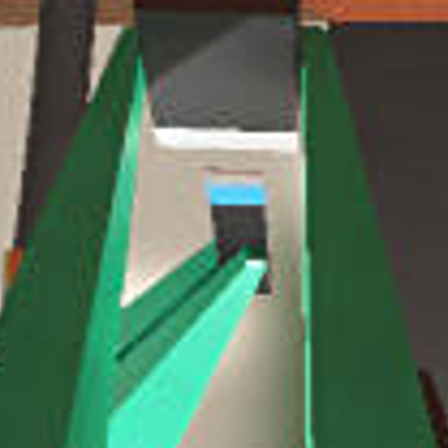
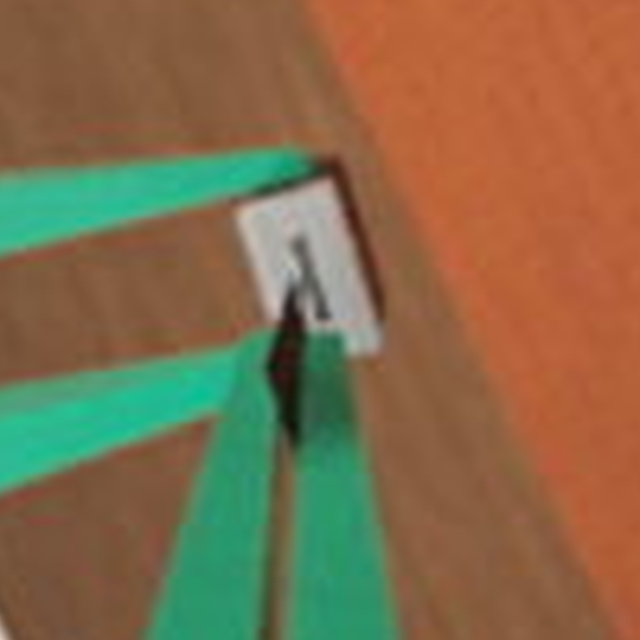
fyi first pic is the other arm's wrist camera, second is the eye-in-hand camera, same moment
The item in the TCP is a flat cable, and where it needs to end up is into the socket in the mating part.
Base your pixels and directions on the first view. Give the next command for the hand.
It's lined up and straight, so slide it straight in.
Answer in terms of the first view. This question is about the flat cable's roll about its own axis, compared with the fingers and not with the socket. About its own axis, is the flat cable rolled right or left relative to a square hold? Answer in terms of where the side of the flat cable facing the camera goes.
left
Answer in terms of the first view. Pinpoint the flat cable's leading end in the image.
(233, 171)
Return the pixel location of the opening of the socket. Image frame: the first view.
(230, 116)
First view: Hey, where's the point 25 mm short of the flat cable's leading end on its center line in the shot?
(241, 246)
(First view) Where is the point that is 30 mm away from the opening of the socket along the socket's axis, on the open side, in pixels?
(238, 217)
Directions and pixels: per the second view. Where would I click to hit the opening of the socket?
(311, 280)
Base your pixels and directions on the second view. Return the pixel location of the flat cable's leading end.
(306, 309)
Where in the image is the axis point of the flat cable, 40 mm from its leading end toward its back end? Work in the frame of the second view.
(284, 408)
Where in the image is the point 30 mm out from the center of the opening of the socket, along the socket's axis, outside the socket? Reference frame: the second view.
(300, 340)
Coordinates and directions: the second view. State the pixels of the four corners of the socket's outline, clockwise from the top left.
(290, 240), (305, 236), (332, 320), (318, 324)
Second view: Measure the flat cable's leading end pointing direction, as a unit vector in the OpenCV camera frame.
[-0.01, -0.22, 0.97]
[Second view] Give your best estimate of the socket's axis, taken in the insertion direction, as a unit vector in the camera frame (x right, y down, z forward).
[-0.01, -0.23, 0.97]
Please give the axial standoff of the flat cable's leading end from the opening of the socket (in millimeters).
15.2 mm
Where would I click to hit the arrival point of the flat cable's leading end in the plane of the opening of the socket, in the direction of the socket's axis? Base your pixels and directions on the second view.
(312, 281)
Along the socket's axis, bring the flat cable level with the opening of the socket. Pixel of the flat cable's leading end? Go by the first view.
(229, 116)
